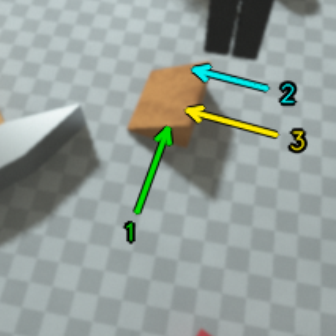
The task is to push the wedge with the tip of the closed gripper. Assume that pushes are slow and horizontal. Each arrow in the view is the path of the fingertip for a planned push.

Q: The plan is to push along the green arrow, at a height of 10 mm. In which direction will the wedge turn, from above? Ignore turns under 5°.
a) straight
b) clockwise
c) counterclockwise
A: a
